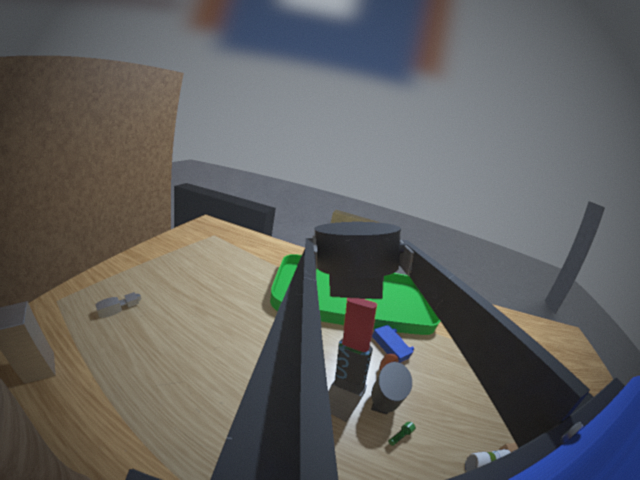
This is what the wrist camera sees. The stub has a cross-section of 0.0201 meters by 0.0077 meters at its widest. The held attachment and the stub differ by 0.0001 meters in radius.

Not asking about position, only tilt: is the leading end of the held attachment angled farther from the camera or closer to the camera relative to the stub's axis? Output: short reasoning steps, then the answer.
Leading end at (357, 291)
30 mm back along its center line: (357, 242)
If it were straight, that would be at (362, 243)
The difference has a component of 0.7 px farther from the camera
At about 0.58 px/mm, that's 0.7 / 0.58 = 1.2 mm
Its back end leans asin(1.2 / 30) = 2° that way, so its leading end points closer to the camera
So: Closer
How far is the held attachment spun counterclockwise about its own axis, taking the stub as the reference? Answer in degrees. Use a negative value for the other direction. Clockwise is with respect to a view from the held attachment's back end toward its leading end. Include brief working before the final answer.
Across its leading end, its midline runs from (332, 290) to (382, 292)
Matched to the stub, that would run from (334, 287) to (381, 296)
So it's rolled about 17° counterclockwise
So: +17
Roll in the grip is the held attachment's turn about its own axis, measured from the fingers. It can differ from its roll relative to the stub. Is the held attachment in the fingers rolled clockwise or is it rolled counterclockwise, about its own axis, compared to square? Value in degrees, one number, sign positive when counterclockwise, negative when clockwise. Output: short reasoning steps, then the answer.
Across its leading end, its midline runs from (332, 290) to (382, 292)
Square in the fingers, that would run from (331, 293) to (381, 289)
So it's rolled about 17° clockwise
So: -17
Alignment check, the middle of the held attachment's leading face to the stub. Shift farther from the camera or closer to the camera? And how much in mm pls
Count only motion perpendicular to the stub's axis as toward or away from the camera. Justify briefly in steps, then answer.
Leading end at (357, 291), stub at (361, 301)
Gap along the axis ≈ 11.5 mm
Pushed straight on, it lands at (355, 308)
Its miss has a component of 7.1 px closer to the camera
Scale that way ≈ 0.86 px/mm
Offset = 7.1 / 0.86 = 8.3 mm
So: 8.3 mm farther
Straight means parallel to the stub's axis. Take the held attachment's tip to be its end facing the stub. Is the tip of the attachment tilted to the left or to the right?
The tip is tilted to the right.
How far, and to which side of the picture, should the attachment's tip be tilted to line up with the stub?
5° to the left
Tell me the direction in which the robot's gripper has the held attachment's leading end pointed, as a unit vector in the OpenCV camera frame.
[0.04, 0.97, 0.25]
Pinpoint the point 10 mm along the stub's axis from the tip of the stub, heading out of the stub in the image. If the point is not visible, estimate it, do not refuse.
(363, 288)
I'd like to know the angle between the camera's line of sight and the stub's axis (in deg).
59
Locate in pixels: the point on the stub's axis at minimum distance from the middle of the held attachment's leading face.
(363, 285)
